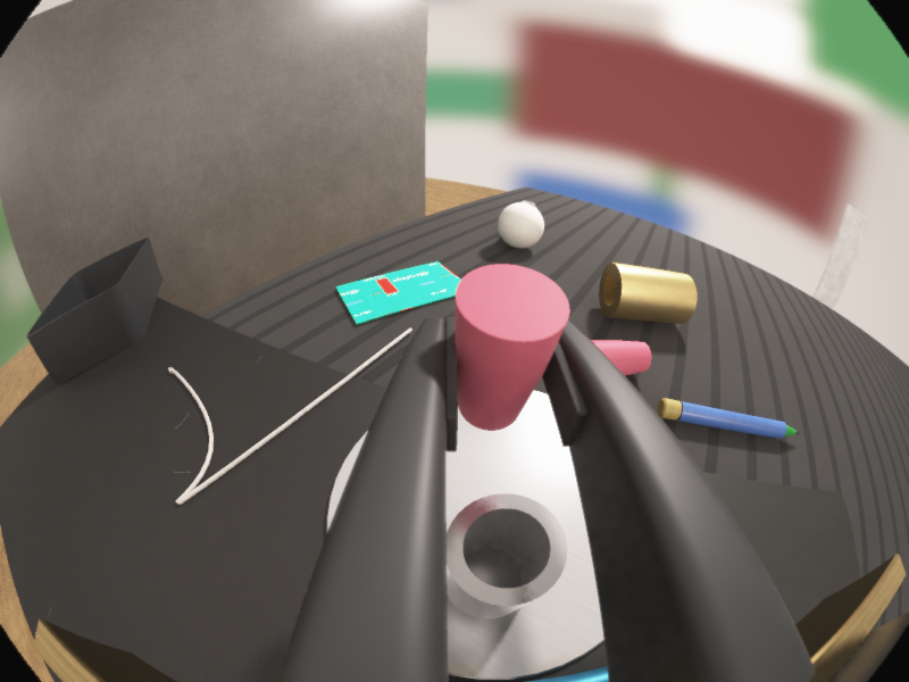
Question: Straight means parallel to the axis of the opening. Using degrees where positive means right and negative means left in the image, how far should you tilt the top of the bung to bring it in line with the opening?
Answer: -4°
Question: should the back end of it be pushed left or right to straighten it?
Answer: left
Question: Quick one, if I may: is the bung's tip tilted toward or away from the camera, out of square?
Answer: Away
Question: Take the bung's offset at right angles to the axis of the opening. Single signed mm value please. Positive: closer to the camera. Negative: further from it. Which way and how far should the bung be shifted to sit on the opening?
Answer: 32
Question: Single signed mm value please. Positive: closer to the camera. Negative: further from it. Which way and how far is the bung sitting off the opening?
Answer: -32
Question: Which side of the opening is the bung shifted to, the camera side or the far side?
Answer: The far side, 32 mm.
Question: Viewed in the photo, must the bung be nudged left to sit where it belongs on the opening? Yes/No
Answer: No
